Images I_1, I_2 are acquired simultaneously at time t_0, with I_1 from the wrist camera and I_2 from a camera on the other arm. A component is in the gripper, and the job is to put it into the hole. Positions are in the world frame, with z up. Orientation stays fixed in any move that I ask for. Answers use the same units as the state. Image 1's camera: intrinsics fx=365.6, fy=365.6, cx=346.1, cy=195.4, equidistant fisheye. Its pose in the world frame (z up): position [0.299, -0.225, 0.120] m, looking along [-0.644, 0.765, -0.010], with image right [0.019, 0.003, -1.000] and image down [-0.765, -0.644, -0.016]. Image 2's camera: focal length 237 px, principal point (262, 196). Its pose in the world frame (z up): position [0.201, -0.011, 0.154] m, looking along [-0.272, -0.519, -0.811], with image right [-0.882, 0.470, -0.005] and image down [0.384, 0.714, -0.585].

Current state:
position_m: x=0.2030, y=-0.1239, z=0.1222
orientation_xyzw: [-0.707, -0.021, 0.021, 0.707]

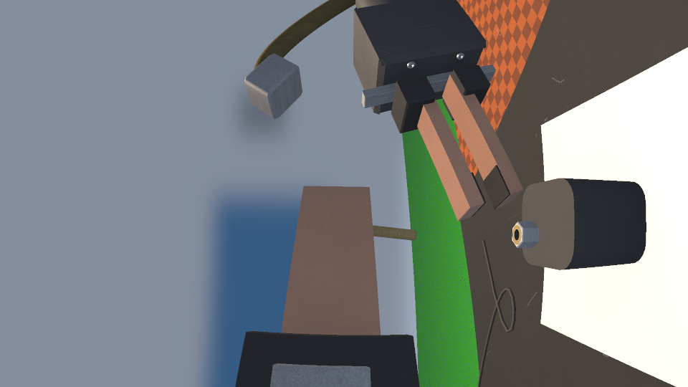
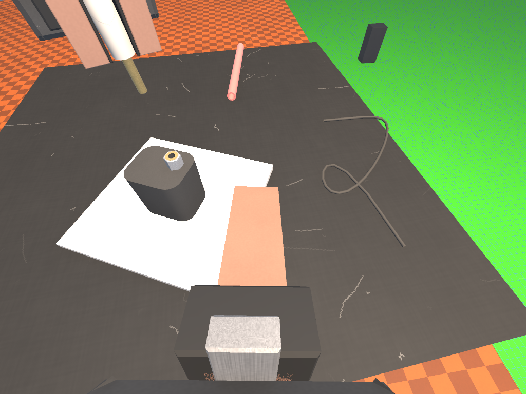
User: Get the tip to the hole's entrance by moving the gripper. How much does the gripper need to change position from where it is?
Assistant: x=-0.0001, y=0.0000, z=-0.0418
